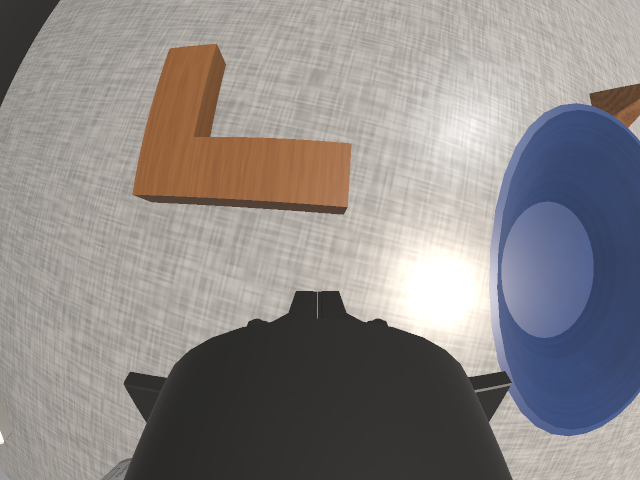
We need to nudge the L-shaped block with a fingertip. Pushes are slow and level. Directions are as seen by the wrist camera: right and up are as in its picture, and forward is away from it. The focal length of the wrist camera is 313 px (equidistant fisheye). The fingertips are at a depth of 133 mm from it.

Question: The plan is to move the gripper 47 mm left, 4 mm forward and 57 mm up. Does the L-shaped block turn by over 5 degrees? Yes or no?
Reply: No

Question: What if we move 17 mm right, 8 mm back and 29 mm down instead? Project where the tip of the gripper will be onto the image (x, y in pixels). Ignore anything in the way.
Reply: (357, 367)
